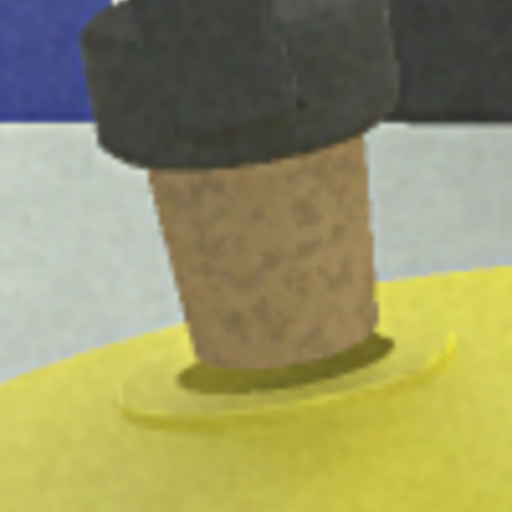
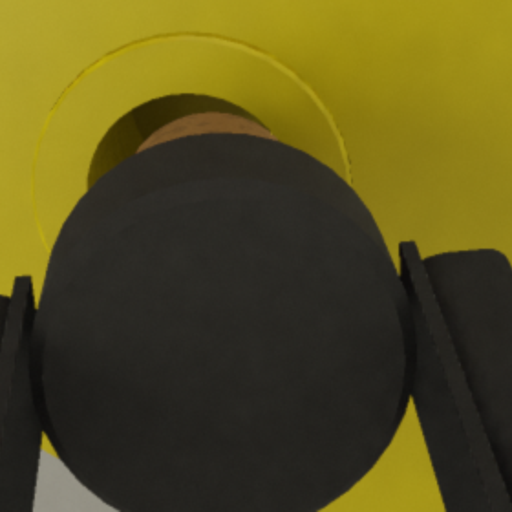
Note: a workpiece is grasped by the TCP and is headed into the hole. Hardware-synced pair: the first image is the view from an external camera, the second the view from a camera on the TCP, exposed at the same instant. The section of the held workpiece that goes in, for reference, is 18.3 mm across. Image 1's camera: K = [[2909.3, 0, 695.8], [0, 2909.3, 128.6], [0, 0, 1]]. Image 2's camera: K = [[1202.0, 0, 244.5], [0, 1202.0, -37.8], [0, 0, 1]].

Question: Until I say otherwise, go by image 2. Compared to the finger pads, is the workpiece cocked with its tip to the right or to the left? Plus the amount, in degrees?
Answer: 0 degrees

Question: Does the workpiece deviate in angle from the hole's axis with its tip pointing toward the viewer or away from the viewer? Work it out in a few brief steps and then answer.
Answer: Tip at (211, 199)
20 mm back along its center line: (219, 301)
If it were straight, that would be at (191, 303)
The difference has a component of 7.6 px toward the viewer
At about 12.7 px/mm, that's 7.6 / 12.7 = 0.6 mm
Its rear end leans asin(0.6 / 20) = 2° that way, so its tip points away from the viewer
Answer: Away

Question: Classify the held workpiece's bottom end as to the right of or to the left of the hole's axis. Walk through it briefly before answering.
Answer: Tip at (211, 199), hole at (190, 193)
Gap along the axis ≈ 3.0 mm
Pushed straight in, it lands at (214, 186)
Its miss has a component of 21.8 px to the right
Scale that way ≈ 10.91 px/mm
Offset = 21.8 / 10.91 = 2.0 mm
Answer: Right

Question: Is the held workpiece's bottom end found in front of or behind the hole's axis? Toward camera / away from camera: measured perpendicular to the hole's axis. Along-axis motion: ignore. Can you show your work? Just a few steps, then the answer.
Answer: Image 2: tip at (211, 199), hole at (190, 193)
Image 1: tip at (286, 333), hole at (285, 361)
Let g be the gap along the axis, d the offset away from image 2's camera, and s the offset to the right in image 2
s ≈ 2.0 mm
In image 2 it looks 0.0 mm out along the axis: 0.38 g + 0.92 d - 0.02 s = 0.0
In image 1 it looks 2.3 mm out along the axis: 0.97 g + 0.07 d - 0.22 s = 2.3
Solving: g = 2.9 mm, d = -1.2 mm
Answer: In front

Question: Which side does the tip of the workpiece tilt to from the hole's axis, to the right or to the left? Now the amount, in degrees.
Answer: 6 degrees left

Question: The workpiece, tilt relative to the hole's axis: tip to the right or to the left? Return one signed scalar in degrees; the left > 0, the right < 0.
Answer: 6
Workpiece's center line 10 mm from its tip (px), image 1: (268, 224)
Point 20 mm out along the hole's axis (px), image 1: (248, 138)
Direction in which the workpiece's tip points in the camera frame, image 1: [0.12, 0.95, 0.28]
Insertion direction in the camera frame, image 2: [0.05, -0.19, 0.98]
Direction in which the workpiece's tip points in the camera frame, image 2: [-0.06, -0.18, 0.98]
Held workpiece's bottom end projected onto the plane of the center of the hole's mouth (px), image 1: (291, 366)

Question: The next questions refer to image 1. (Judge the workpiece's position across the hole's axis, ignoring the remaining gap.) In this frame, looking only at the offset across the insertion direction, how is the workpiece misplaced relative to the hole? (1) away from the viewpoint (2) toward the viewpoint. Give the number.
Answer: 2

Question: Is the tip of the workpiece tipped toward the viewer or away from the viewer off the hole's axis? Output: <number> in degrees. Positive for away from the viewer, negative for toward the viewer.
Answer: 6
